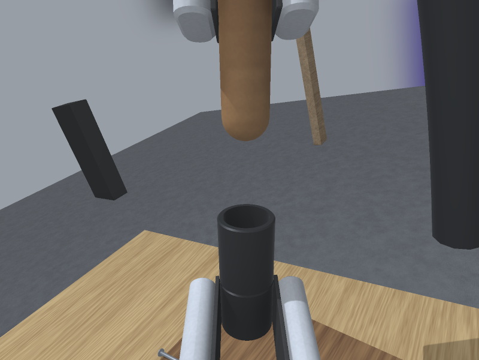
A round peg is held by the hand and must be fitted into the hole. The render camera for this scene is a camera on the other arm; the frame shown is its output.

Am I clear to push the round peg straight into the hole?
Yes. It's lined up and straight, so slide it straight in.
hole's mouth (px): (246, 216)
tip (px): (245, 140)
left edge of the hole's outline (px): (222, 216)
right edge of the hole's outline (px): (269, 216)
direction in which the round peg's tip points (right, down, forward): [0.01, 0.93, 0.37]
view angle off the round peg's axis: 75°
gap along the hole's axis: 22.2 mm
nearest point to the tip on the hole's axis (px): (245, 140)
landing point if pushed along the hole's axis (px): (246, 215)
